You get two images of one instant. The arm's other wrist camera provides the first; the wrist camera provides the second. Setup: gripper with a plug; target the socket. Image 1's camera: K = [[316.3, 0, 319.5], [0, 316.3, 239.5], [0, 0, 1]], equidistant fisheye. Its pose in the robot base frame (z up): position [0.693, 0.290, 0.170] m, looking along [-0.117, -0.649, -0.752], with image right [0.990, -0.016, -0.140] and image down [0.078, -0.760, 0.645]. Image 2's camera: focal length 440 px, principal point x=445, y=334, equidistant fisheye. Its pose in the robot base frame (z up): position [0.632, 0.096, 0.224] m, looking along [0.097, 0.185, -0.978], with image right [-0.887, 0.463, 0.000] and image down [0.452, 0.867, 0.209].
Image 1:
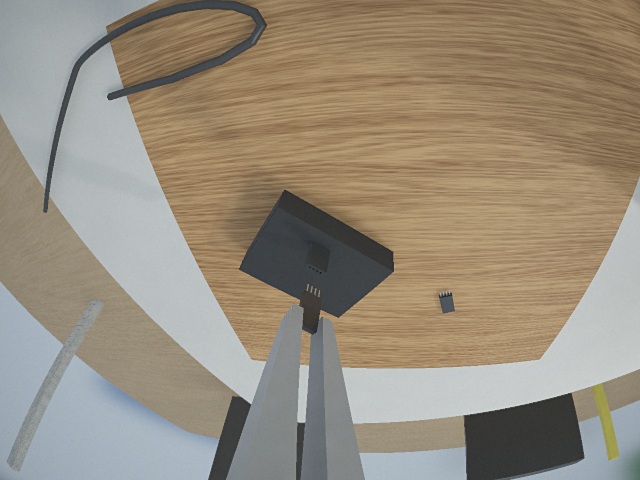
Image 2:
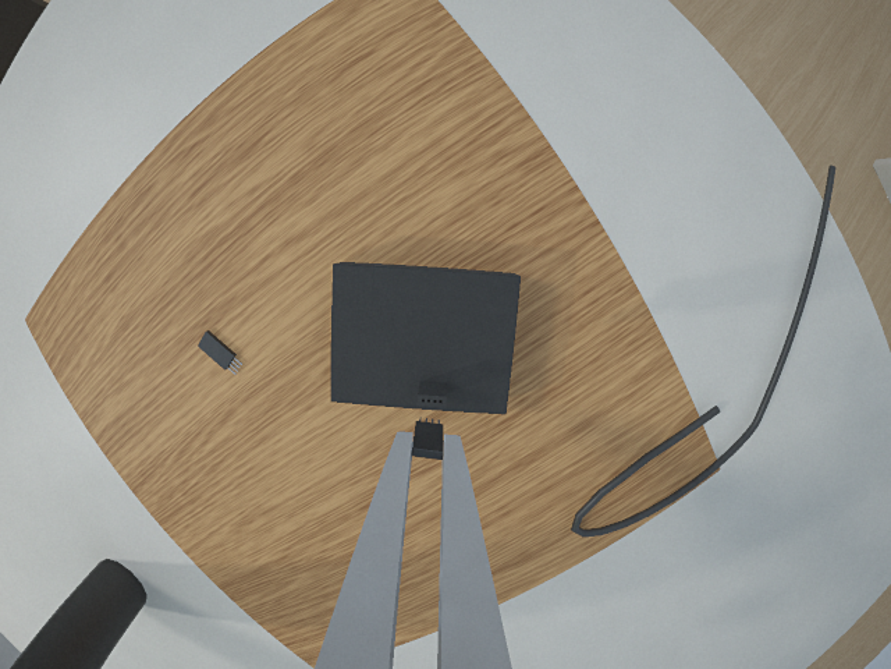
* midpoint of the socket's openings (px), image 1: x=315, y=270
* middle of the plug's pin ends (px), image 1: x=313, y=287
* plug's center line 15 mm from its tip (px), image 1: x=309, y=308
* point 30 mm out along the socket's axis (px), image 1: x=306, y=310
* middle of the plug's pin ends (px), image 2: x=429, y=419
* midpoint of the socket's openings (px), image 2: x=431, y=401
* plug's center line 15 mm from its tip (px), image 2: x=428, y=436
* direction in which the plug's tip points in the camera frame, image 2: [-0.01, -0.25, 0.97]
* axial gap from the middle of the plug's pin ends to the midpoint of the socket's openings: 15.1 mm
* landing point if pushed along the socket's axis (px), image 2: x=430, y=406
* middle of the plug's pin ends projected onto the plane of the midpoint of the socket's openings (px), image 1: x=317, y=268
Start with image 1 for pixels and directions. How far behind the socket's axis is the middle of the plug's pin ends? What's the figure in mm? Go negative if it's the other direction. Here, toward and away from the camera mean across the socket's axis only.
-2.0
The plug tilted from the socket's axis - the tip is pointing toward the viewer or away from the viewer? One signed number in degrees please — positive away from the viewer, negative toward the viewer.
3
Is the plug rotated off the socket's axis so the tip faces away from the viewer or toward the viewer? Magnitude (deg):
3° away
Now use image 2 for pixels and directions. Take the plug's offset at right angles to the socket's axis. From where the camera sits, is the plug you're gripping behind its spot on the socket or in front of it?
Behind
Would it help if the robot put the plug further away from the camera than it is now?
No
